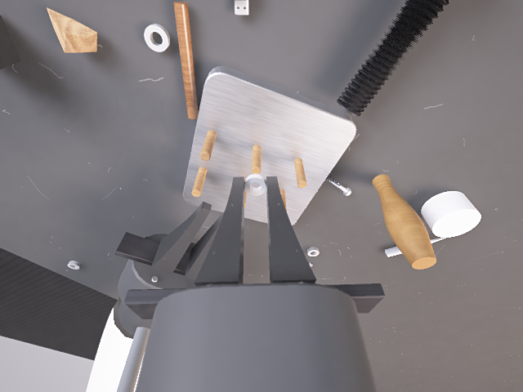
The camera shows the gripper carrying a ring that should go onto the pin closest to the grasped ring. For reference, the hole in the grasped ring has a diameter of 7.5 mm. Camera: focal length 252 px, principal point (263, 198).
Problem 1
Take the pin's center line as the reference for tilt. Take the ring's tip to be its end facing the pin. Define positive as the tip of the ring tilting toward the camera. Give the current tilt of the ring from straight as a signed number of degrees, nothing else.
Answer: -7
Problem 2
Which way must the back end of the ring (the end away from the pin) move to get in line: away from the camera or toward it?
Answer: Away from the camera
